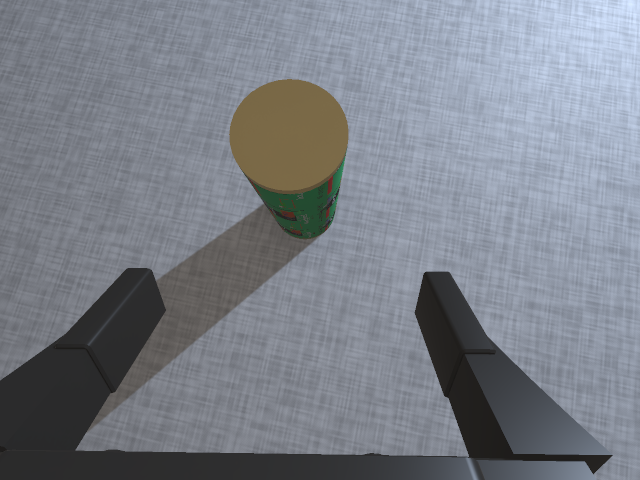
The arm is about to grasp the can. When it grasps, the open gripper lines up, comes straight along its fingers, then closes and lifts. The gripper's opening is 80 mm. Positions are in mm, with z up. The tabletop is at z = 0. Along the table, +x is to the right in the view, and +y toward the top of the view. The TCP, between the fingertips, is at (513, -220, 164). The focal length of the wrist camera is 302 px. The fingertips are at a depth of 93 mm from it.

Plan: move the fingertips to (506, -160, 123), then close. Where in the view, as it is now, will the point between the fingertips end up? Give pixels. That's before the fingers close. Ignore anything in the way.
(285, 161)

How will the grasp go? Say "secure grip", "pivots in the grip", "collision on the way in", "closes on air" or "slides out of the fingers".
secure grip

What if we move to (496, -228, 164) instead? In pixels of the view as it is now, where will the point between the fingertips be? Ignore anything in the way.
(232, 317)

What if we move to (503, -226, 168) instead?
(250, 312)
